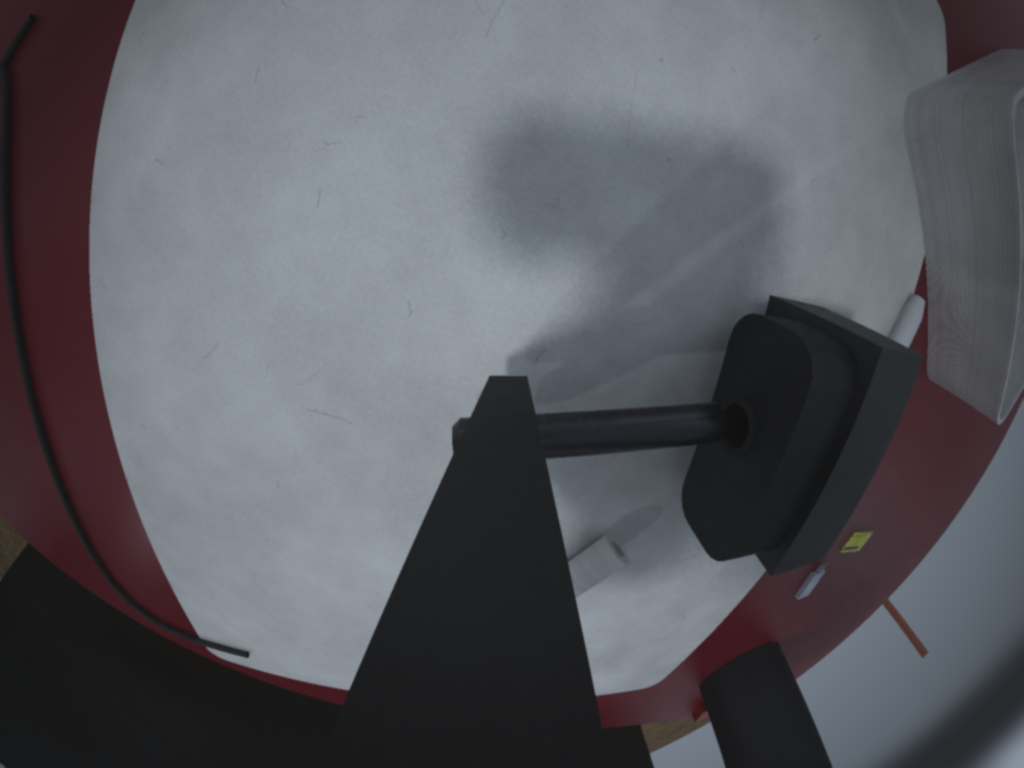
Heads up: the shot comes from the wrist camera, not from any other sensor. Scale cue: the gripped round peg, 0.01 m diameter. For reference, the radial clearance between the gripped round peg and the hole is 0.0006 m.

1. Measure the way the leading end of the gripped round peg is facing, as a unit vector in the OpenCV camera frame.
[1.00, -0.05, 0.08]
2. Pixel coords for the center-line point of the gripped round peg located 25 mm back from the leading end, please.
(629, 430)
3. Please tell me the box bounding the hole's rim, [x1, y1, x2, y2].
[721, 403, 748, 449]
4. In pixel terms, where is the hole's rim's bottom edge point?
(734, 449)
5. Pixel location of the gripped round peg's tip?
(720, 421)
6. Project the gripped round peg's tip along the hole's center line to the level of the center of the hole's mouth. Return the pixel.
(729, 421)
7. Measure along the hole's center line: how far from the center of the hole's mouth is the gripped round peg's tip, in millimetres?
3 mm
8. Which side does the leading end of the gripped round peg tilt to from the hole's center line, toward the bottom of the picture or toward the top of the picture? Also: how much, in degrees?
up, 4°
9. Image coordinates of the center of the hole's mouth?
(734, 426)
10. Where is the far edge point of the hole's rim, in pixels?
(721, 426)
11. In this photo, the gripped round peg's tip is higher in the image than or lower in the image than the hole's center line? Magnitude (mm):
higher, 1 mm
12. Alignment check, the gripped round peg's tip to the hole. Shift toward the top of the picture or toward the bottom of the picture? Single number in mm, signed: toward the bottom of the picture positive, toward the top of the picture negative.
+1
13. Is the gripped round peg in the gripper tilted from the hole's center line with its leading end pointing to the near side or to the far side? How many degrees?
near side, 4°
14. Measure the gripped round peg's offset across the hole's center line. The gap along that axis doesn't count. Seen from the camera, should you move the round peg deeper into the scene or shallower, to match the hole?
Shallower
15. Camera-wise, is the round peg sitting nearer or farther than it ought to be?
farther
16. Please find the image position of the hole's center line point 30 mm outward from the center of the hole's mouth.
(628, 428)
